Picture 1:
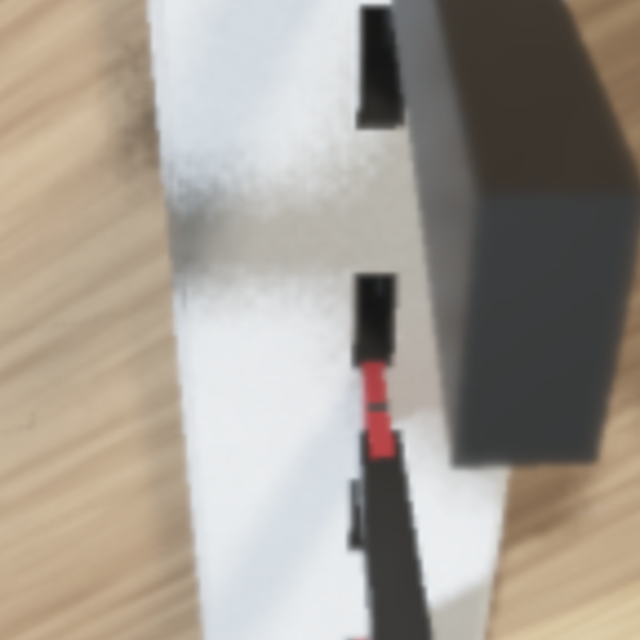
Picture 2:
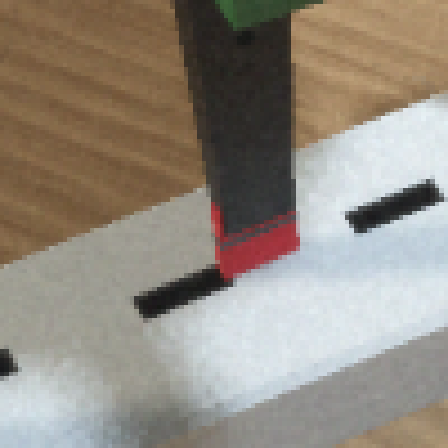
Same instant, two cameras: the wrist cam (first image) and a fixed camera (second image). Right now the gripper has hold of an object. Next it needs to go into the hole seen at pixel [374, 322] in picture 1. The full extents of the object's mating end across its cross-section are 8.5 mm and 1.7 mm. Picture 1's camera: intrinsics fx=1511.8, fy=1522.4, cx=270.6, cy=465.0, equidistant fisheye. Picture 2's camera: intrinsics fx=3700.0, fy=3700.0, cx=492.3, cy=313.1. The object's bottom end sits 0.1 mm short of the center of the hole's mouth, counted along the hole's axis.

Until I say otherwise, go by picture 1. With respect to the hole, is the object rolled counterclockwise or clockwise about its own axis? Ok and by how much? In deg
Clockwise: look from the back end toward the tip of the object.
1° counterclockwise
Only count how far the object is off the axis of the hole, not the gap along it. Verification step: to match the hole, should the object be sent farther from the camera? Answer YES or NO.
NO
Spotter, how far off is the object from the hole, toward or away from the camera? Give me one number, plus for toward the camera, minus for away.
-8 mm
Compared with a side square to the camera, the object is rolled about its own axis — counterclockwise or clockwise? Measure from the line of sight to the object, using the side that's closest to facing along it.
clockwise
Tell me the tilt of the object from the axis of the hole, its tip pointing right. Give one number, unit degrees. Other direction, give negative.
0
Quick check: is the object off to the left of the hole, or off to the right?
It's off to the left.
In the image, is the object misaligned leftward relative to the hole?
Yes
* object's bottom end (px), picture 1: [372, 397]
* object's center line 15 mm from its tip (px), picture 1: [387, 538]
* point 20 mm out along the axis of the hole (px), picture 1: [397, 515]
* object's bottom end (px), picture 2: [258, 259]
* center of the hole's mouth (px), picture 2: [184, 291]
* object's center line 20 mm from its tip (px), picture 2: [245, 126]
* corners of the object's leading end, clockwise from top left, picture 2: [219, 269], [291, 239], [298, 250], [226, 280]
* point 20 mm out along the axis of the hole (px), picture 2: [166, 157]
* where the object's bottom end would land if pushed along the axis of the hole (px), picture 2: [259, 260]
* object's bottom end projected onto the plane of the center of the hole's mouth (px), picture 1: [371, 396]
